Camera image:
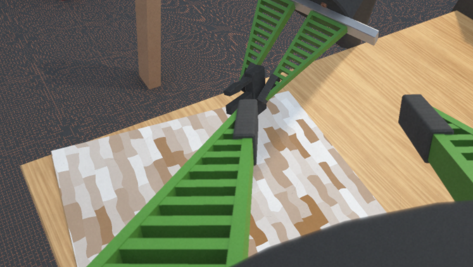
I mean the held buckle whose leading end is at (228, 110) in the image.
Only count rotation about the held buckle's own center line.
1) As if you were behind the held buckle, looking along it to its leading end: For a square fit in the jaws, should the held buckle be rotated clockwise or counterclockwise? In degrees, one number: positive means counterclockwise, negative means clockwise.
18
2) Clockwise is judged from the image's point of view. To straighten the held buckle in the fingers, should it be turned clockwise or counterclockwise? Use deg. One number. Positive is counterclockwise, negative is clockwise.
-18
